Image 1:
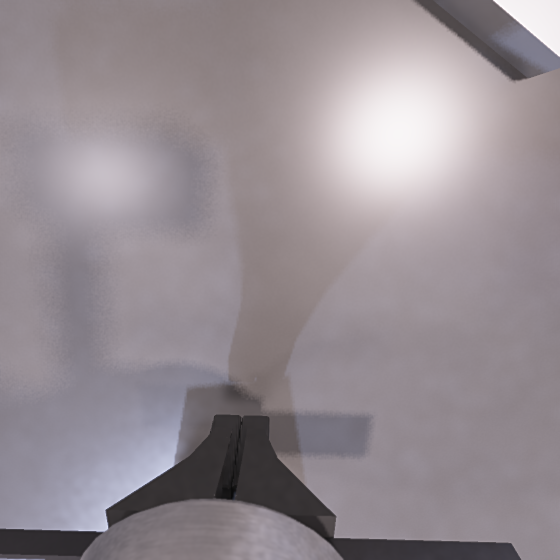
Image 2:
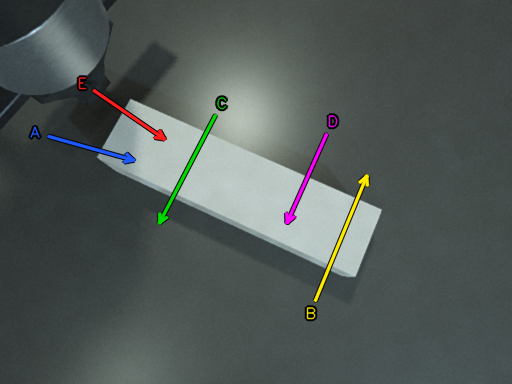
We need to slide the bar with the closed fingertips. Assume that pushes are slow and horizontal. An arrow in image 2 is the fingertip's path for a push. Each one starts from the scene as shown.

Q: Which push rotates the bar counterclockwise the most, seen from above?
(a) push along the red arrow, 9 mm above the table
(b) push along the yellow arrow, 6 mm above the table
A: (b)
